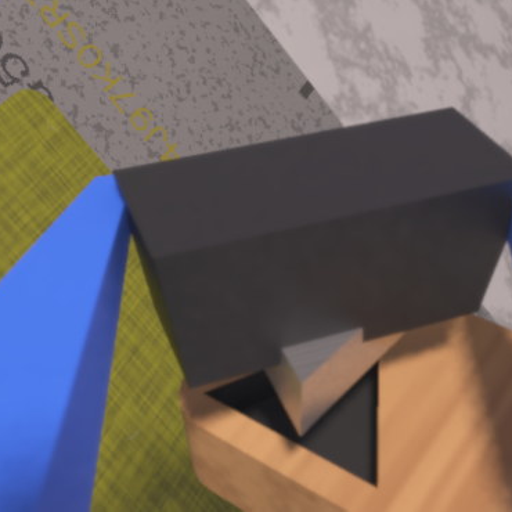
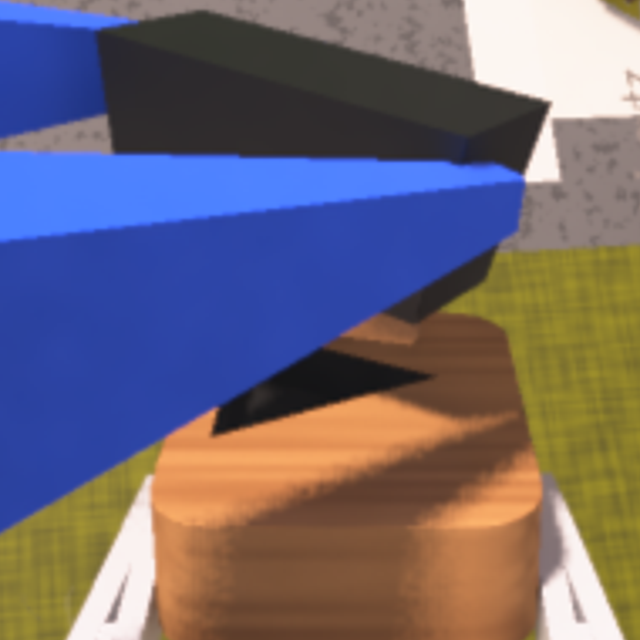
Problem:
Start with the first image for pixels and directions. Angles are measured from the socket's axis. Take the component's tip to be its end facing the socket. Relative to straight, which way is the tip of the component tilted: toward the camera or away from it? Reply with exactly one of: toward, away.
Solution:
toward
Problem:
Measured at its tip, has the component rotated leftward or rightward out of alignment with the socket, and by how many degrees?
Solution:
Leftward, 5°
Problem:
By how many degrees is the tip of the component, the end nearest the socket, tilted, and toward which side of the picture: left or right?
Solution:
5° to the left
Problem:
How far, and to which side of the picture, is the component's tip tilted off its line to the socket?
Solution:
5° to the left
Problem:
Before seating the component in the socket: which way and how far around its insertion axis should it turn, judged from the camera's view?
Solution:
counterclockwise 32°
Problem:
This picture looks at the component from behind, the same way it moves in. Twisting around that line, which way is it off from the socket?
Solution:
Clockwise.
